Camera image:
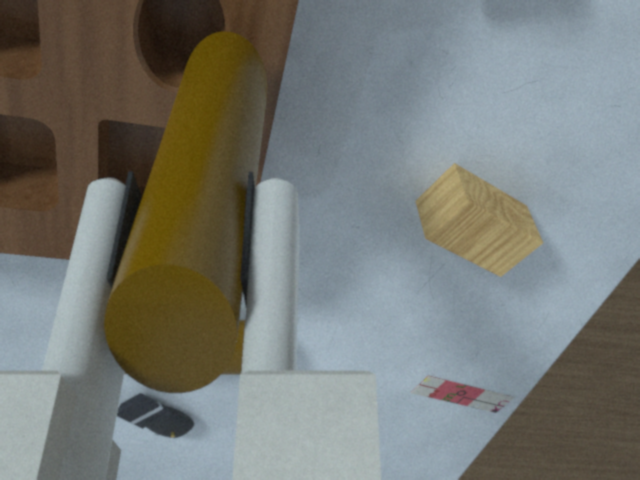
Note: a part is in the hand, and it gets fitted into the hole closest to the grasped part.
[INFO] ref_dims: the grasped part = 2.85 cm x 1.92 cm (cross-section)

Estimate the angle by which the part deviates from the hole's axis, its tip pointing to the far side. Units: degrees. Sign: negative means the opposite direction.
3
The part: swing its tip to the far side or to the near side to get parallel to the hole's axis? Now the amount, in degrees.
3° to the near side
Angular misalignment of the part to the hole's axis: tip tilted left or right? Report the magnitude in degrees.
5° right
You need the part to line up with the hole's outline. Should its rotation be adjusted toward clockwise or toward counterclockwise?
It should be adjusted toward clockwise.
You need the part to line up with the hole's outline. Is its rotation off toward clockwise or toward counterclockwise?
It's off toward counterclockwise.
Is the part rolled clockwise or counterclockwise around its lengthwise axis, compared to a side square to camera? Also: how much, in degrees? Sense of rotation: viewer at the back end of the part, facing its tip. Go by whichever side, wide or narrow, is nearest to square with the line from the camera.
7° counterclockwise
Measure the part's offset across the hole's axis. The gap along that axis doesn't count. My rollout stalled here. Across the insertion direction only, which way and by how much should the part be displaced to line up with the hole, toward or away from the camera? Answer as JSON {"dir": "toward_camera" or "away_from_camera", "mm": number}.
{"dir": "toward_camera", "mm": 7.1}
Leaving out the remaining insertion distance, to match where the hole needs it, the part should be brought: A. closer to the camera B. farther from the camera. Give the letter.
A
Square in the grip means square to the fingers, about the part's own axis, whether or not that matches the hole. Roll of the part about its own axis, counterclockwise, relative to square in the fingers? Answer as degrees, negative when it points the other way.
-10
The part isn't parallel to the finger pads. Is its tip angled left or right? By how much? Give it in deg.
0°
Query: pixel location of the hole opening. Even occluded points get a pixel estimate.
(181, 35)
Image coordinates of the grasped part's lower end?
(225, 90)
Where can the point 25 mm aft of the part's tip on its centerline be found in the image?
(212, 150)
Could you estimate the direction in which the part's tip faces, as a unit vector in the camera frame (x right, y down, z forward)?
[0.00, -0.65, 0.76]
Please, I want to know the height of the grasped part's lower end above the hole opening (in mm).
9.1
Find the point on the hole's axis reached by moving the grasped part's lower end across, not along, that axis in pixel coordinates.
(178, 55)
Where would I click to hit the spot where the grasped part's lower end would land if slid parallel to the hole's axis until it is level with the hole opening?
(226, 69)
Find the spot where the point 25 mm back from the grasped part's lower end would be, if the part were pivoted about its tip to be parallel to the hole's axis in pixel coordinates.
(221, 156)
